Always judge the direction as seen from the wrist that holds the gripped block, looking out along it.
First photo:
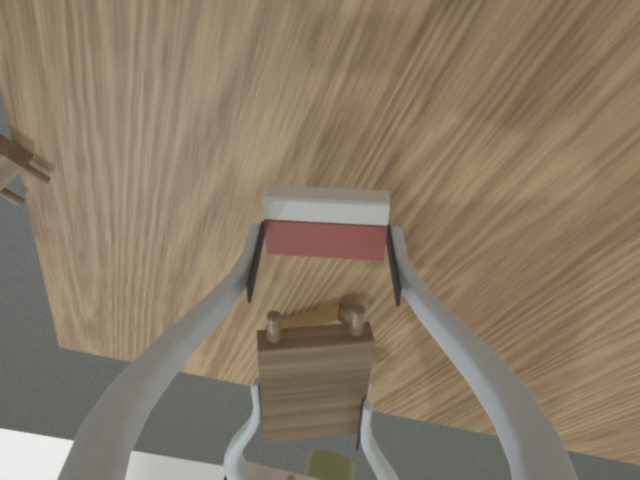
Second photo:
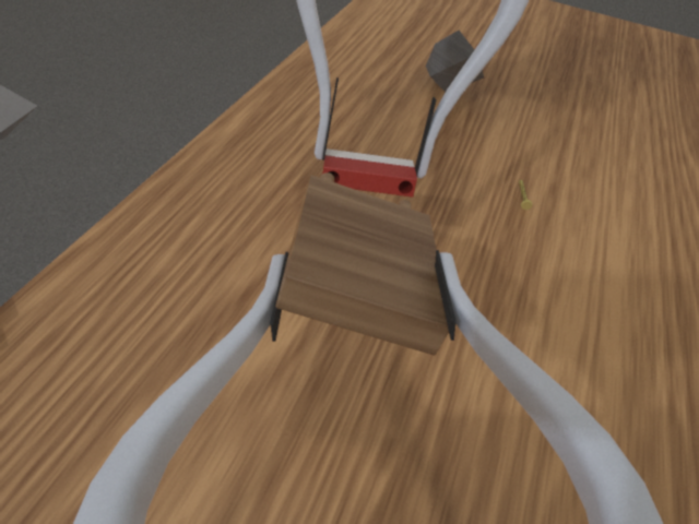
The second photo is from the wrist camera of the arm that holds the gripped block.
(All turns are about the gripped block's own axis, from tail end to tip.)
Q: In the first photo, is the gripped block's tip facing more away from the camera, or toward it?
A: toward

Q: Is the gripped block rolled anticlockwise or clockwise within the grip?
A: clockwise

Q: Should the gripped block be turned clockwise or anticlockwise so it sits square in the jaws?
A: anticlockwise
